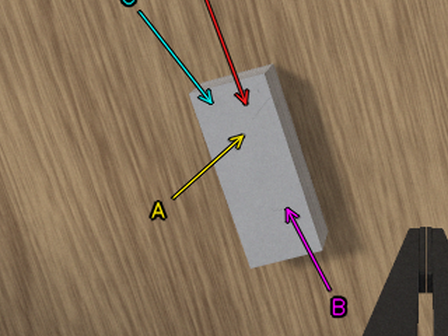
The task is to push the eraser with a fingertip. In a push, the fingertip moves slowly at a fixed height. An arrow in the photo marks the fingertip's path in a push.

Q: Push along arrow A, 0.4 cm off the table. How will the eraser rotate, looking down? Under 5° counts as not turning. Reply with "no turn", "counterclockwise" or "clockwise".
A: clockwise
